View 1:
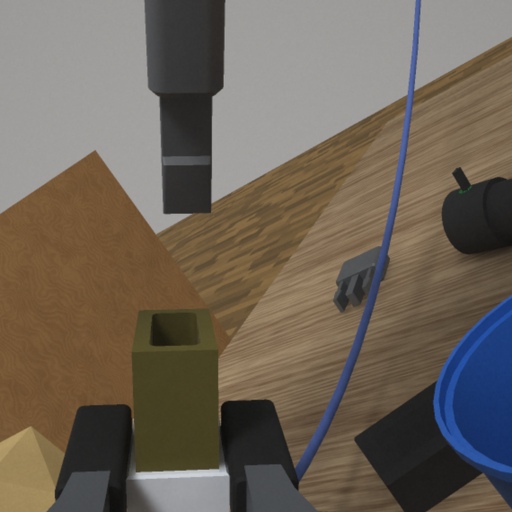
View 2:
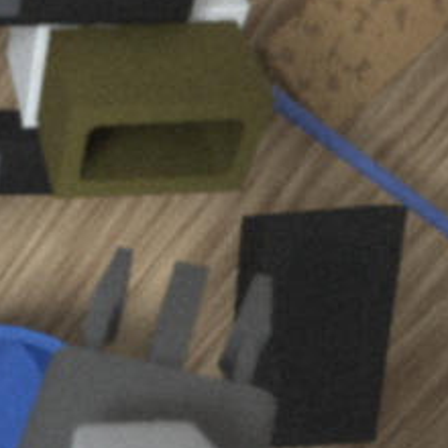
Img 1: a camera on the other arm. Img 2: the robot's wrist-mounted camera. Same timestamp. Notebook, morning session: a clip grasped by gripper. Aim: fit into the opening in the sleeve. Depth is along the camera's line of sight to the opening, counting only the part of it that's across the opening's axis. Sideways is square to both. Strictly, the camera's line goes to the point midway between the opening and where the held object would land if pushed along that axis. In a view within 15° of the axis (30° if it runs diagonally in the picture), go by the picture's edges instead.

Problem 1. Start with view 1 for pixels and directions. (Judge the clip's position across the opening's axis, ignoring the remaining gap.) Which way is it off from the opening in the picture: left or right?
Right
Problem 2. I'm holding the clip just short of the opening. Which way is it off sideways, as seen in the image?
Right.
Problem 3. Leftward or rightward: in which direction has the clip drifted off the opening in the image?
Rightward
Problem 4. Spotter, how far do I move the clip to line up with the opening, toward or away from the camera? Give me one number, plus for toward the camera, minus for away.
-1.5 mm
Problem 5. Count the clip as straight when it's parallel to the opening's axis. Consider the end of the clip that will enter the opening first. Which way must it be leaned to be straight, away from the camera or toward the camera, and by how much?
Toward the camera, 22°
